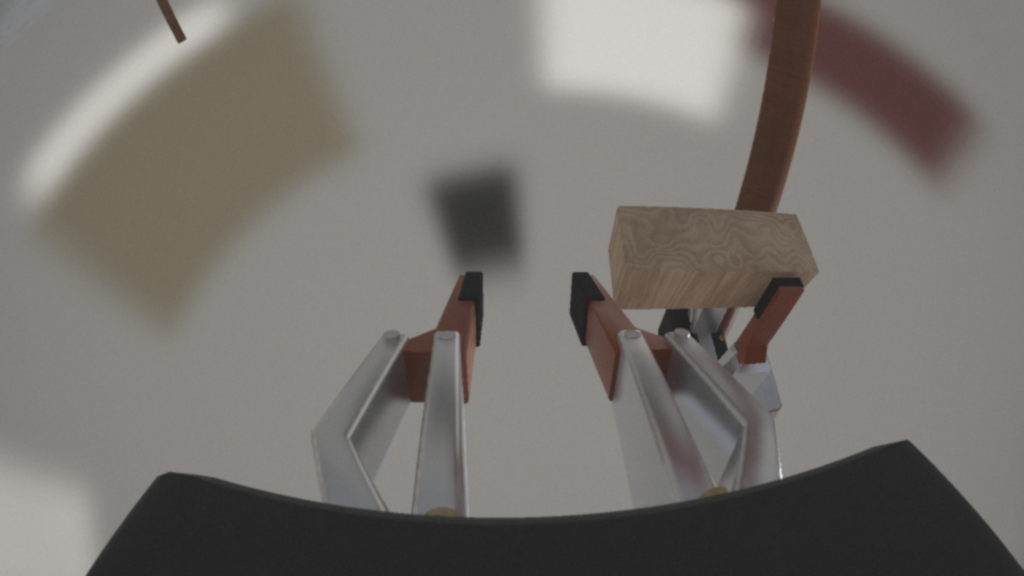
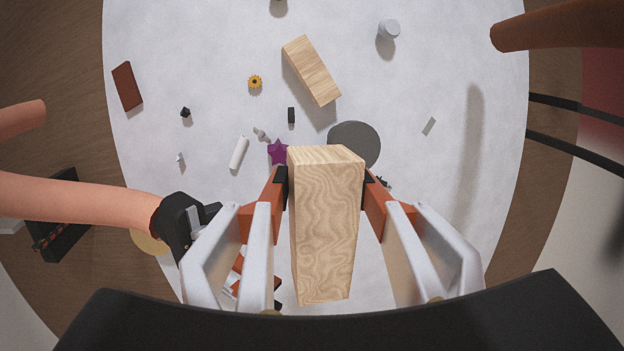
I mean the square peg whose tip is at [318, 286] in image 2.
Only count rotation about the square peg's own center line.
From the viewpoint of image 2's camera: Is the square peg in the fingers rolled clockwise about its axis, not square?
no
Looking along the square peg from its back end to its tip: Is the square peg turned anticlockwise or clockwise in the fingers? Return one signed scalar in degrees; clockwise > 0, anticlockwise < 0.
-10.2
